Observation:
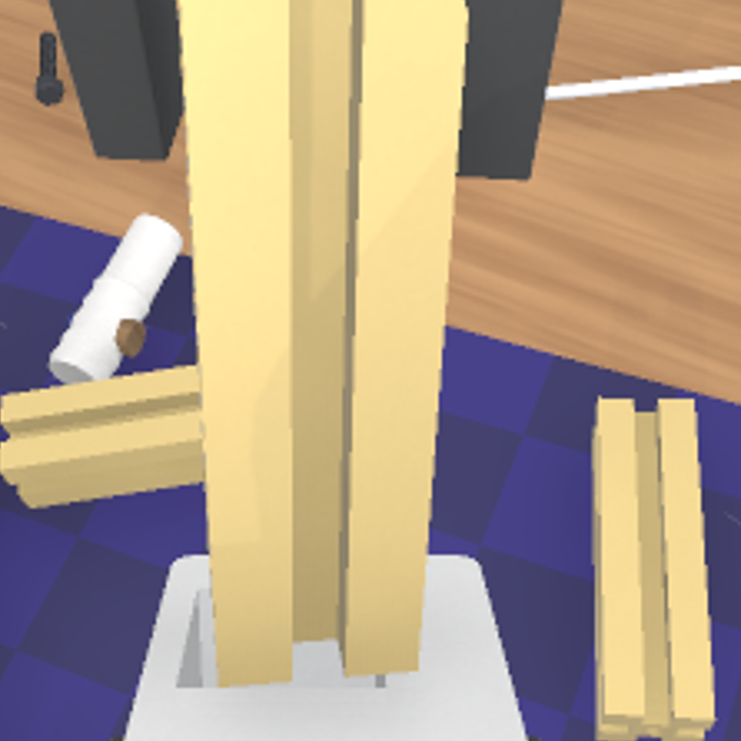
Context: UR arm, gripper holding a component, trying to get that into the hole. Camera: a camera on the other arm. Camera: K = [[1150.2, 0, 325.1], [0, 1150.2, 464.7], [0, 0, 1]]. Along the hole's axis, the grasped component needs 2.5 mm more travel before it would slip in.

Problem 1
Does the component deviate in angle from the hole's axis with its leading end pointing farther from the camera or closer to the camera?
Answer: Farther
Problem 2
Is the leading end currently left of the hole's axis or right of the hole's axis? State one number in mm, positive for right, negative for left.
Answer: 2.5
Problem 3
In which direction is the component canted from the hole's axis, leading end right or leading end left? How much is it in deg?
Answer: 0°
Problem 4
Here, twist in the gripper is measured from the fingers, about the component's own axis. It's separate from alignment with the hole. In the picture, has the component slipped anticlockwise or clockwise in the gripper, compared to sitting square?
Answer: anticlockwise
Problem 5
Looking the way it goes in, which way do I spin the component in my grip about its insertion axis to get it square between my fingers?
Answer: Clockwise
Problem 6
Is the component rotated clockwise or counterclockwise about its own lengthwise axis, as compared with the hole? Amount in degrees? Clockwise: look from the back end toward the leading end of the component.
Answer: Counterclockwise, 7°
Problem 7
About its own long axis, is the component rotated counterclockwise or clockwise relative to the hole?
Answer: Counterclockwise
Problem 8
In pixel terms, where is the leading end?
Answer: (307, 613)
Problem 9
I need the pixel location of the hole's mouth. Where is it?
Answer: (284, 633)
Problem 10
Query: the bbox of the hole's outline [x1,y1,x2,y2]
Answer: [175, 587, 386, 687]
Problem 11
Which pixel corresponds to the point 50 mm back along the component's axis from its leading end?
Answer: (309, 151)
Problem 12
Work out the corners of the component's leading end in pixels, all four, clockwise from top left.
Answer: (209, 561), (384, 549), (417, 671), (218, 687)
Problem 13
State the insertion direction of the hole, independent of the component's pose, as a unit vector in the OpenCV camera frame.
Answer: [0.00, 0.93, 0.38]
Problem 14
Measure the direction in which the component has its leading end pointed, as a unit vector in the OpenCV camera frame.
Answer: [-0.01, 0.83, 0.55]
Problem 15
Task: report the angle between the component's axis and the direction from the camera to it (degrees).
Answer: 49°
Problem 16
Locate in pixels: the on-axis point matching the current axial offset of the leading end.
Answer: (284, 612)
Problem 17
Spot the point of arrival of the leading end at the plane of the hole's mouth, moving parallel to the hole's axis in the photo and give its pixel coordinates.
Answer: (307, 634)
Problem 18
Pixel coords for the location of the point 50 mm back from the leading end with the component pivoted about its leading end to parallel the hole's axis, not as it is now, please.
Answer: (304, 126)
